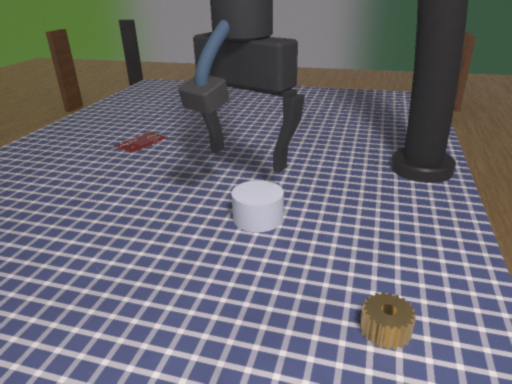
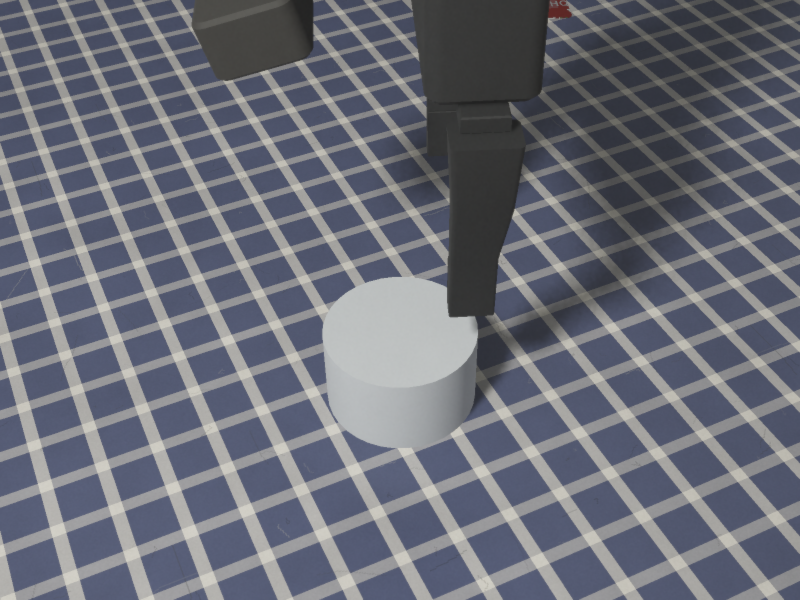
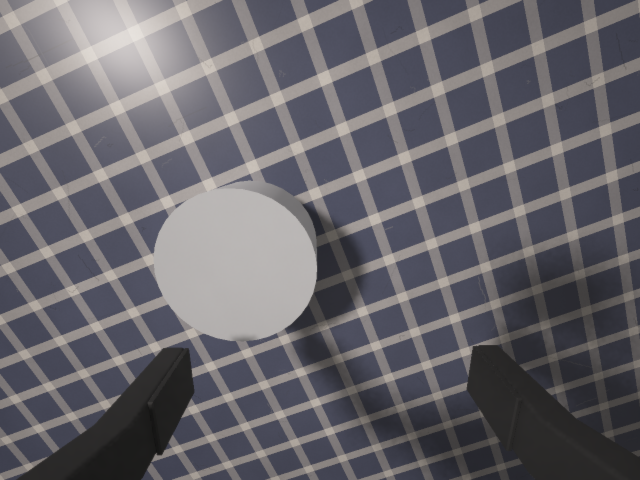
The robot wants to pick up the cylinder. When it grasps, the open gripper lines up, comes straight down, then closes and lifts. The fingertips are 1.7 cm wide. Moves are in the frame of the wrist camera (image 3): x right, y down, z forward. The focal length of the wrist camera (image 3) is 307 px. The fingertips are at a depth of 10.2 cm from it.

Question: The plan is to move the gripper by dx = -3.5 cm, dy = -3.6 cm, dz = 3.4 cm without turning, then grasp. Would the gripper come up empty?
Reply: No.

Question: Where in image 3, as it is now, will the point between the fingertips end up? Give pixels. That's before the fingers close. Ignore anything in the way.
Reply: (250, 255)

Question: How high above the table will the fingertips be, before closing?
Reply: 1.8 cm

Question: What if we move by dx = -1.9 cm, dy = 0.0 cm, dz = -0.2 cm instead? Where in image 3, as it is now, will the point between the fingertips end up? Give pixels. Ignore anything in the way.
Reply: (275, 371)

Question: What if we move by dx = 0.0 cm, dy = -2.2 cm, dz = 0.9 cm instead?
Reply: (330, 297)

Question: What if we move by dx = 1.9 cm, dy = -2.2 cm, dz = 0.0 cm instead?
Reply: (389, 303)
